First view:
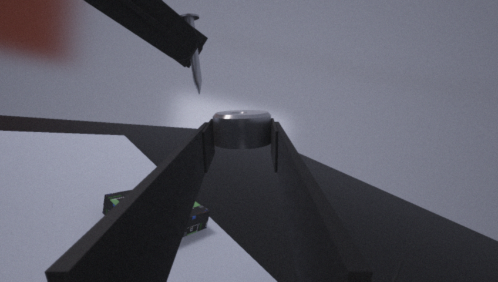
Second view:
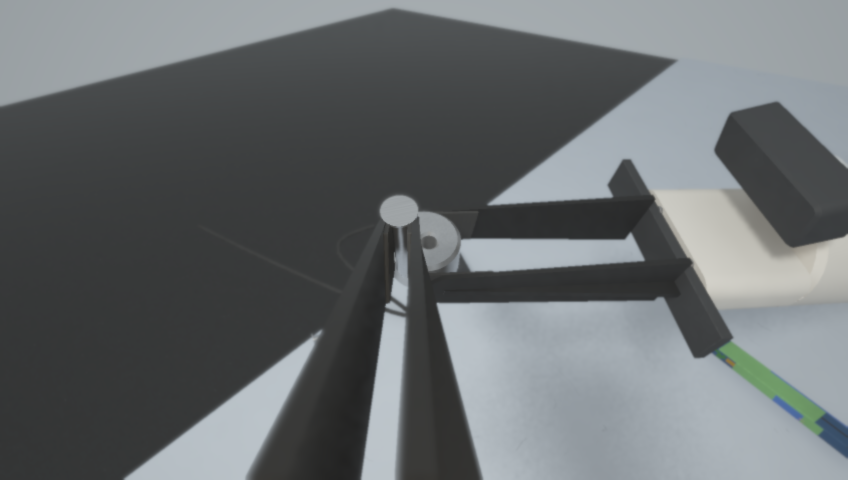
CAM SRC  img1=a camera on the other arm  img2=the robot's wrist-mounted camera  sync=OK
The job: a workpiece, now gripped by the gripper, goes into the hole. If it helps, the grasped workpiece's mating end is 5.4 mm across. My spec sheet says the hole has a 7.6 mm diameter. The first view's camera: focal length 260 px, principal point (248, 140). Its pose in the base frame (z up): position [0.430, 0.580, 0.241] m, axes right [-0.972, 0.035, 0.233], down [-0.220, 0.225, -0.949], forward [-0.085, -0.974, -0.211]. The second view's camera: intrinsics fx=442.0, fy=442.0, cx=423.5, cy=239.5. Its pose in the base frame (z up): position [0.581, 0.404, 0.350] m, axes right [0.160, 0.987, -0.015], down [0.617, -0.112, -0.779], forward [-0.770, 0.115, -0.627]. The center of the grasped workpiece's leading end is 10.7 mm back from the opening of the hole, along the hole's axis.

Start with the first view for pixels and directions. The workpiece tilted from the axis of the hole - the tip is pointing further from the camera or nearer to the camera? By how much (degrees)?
1 degree nearer

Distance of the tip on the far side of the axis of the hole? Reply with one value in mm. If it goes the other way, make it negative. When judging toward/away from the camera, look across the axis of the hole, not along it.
16.2

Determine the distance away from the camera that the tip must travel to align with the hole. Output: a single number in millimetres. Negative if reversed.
-16.2
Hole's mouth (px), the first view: (238, 112)
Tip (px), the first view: (199, 94)
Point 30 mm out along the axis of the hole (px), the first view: (236, 58)
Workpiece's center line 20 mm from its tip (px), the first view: (194, 61)
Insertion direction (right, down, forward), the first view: [0.02, 0.98, 0.21]
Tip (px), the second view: (404, 277)
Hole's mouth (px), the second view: (429, 240)
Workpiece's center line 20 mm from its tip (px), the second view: (402, 251)
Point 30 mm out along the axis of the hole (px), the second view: (430, 196)
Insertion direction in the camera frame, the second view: [-0.01, 0.59, 0.81]
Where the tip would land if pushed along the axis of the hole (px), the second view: (404, 290)
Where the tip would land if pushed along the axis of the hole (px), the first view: (200, 111)

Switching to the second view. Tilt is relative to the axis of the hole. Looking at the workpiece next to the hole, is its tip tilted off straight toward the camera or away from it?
Its tip is tilted off away from the camera.

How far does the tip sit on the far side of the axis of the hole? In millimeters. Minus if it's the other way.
-25.7

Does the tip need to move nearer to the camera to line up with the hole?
No
